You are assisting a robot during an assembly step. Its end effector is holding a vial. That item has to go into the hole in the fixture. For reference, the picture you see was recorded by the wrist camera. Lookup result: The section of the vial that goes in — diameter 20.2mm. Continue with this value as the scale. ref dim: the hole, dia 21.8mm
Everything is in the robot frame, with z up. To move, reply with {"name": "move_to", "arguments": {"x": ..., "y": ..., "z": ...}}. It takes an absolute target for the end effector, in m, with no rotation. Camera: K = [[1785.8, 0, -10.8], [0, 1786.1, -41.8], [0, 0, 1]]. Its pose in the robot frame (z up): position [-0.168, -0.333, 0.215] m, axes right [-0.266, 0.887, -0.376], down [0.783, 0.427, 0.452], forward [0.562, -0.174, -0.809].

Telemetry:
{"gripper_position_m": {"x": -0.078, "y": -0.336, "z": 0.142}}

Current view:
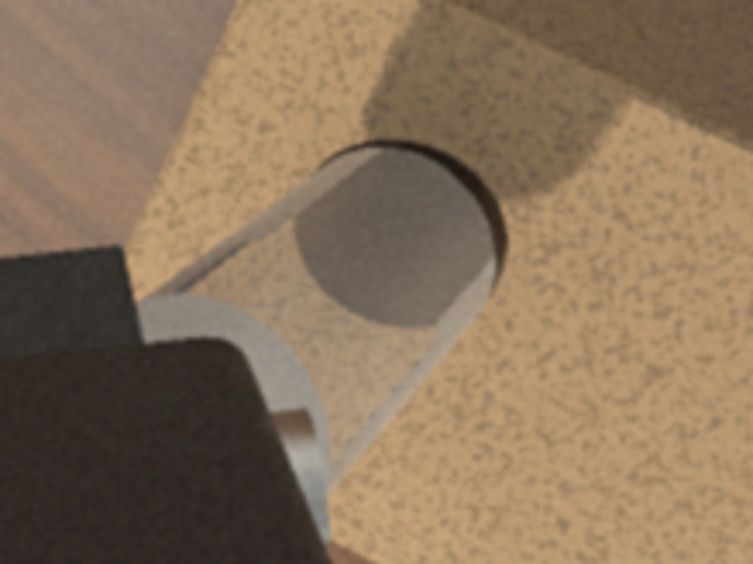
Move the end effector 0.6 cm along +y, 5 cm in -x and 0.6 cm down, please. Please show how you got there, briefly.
Now at {"x": -0.078, "y": -0.336, "z": 0.142}
Move by {"x": -0.050, "y": 0.006, "z": -0.006}
x: -0.078 - 0.050 = -0.128
y: -0.336 + 0.006 = -0.330
z: 0.142 - 0.006 = 0.136
So: {"name": "move_to", "arguments": {"x": -0.128, "y": -0.330, "z": 0.136}}
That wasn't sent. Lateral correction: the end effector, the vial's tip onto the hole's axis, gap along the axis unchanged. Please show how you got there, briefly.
Now at {"x": -0.078, "y": -0.336, "z": 0.142}
Move by {"x": 0.004, "y": 0.001, "z": 0.001}
x: -0.078 + 0.004 = -0.074
y: -0.336 + 0.001 = -0.335
z: 0.142 + 0.001 = 0.143
So: {"name": "move_to", "arguments": {"x": -0.074, "y": -0.335, "z": 0.143}}
